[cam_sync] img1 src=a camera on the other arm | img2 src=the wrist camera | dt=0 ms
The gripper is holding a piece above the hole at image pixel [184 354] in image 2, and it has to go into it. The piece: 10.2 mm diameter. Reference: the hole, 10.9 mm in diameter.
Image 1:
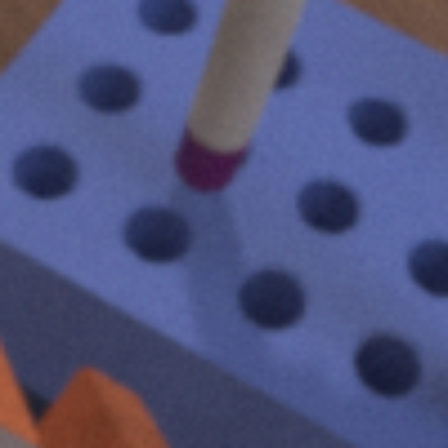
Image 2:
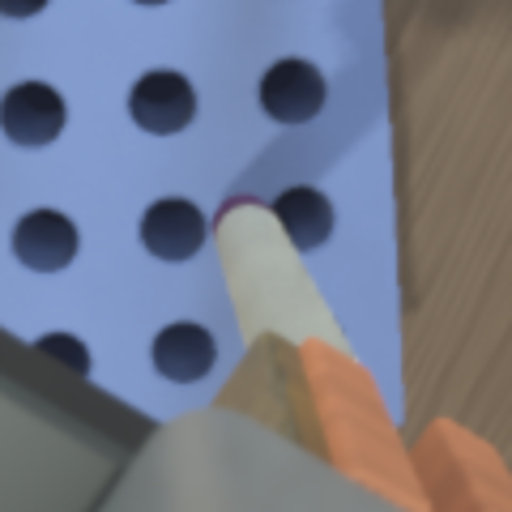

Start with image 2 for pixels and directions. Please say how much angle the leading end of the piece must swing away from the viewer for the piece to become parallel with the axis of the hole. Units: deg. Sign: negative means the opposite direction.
-2.5
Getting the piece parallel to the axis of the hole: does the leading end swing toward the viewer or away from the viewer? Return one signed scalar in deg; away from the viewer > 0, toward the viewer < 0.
-2.5
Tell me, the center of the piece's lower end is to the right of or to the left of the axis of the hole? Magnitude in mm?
13.5 mm right
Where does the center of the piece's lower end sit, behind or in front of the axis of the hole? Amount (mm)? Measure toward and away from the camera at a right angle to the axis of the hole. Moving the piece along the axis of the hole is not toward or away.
21.3 mm in front
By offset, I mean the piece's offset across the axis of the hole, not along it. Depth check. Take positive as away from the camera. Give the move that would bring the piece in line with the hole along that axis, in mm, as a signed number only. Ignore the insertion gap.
+21.3
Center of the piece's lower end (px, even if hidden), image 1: (203, 168)
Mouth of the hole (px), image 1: (109, 85)
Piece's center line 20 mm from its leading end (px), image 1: (231, 94)
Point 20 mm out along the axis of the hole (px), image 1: (123, 8)
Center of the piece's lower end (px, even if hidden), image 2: (243, 224)
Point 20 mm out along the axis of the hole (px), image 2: (188, 393)
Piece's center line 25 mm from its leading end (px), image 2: (256, 254)
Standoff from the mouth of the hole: 7.0 mm
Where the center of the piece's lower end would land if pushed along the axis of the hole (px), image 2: (240, 215)
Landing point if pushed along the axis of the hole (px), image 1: (196, 193)
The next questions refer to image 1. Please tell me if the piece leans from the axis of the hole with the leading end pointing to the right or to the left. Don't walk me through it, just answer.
Left
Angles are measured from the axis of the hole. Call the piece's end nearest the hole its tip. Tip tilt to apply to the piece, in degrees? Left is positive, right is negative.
-2.3°
